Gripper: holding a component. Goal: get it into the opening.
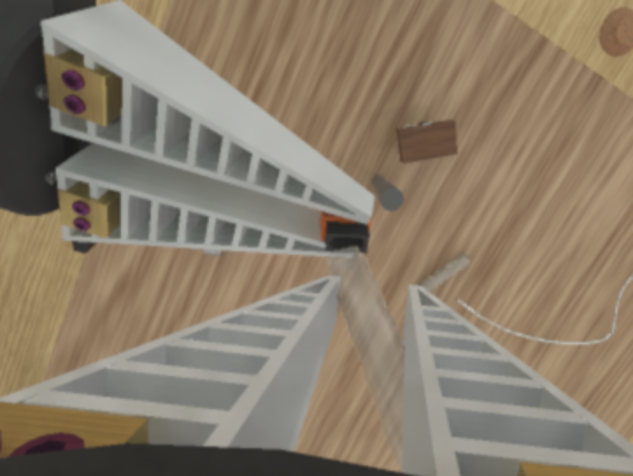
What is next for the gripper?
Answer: Swing the component's tail end 12° left and 6° closer to the camera, pivoting on its tip. Roll it 11° clockwise, as seen from its tail end. Move the component 2.1 mm right and 3.7 mm farther from the camera. Then guide it straight in.

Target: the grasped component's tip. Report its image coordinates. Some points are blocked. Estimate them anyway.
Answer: (342, 253)

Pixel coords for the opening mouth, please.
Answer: (347, 243)

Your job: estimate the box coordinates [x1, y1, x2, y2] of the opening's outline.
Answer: [329, 237, 364, 250]

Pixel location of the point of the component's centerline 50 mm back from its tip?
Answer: (389, 372)

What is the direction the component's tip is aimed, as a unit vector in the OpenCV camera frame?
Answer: [-0.35, -0.67, 0.66]

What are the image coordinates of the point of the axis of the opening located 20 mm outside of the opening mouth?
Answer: (351, 279)

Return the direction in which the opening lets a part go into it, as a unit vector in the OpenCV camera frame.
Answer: [-0.14, -0.63, 0.77]

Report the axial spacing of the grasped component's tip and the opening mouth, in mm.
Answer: 9.6 mm

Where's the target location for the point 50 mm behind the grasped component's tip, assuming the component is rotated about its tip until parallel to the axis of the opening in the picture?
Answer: (352, 371)

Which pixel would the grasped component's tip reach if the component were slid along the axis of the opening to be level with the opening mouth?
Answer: (341, 237)
